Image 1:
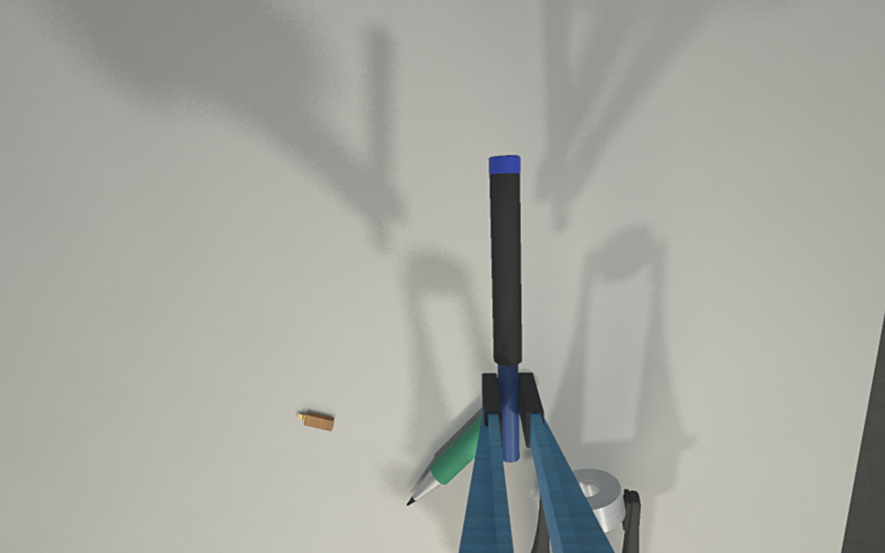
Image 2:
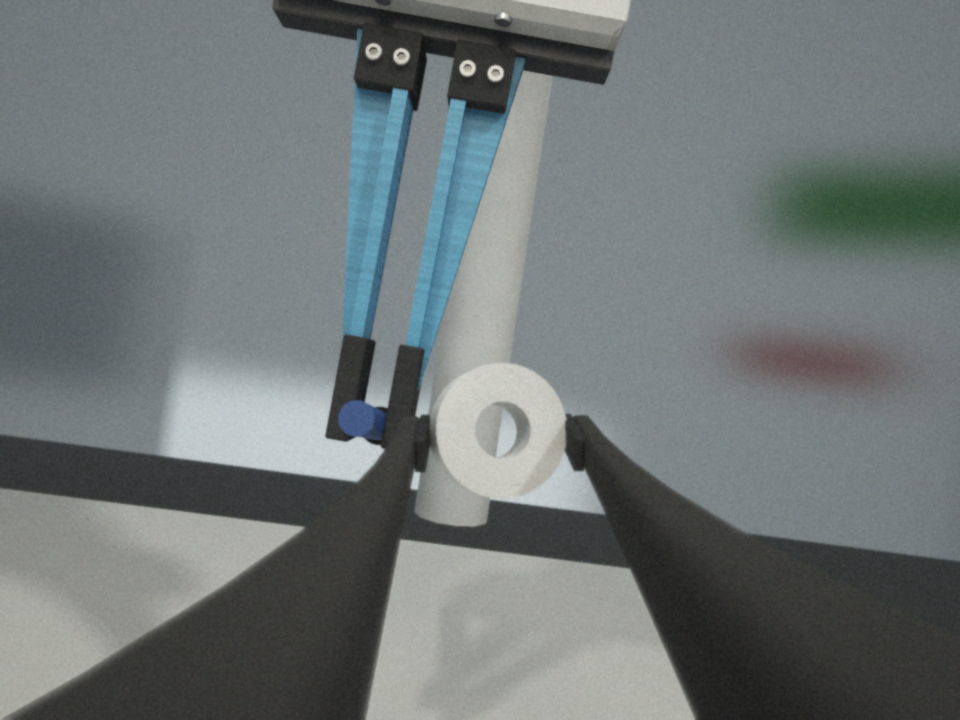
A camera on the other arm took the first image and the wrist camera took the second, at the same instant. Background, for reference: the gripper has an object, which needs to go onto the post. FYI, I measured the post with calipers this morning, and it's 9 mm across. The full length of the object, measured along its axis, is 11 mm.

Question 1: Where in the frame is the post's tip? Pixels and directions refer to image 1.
(509, 456)

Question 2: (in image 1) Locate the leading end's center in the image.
(586, 487)

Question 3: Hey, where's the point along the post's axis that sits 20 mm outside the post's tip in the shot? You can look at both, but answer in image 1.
(510, 497)

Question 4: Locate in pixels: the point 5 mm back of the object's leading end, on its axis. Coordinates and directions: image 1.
(588, 497)

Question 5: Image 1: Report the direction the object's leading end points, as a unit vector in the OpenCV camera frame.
[-0.24, -0.96, -0.13]

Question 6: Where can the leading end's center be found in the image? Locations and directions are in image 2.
(490, 431)

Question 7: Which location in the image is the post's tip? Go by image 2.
(356, 418)

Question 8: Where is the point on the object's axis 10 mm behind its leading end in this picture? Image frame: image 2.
(501, 430)

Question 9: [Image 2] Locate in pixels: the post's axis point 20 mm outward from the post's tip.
(341, 413)

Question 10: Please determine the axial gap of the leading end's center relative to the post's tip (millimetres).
14 mm

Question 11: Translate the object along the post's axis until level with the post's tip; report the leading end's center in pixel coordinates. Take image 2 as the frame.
(488, 433)

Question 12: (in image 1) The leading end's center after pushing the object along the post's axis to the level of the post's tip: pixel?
(586, 459)

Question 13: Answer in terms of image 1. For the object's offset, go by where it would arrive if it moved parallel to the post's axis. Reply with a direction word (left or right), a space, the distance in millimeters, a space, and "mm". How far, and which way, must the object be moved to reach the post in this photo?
left 33 mm

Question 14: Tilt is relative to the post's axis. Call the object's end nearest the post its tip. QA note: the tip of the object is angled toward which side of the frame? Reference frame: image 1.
Left
